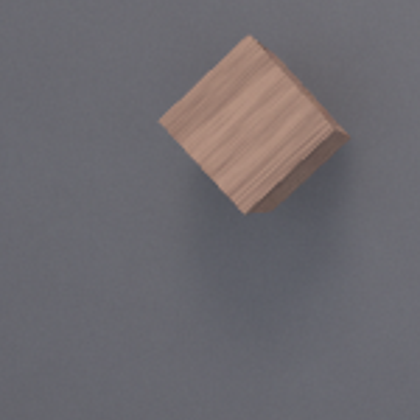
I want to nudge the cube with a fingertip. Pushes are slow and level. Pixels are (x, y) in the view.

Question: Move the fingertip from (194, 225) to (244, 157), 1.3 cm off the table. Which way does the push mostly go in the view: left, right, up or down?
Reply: up

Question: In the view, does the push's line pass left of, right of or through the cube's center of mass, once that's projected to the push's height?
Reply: Through it

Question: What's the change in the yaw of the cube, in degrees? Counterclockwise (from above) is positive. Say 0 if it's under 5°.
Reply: 0
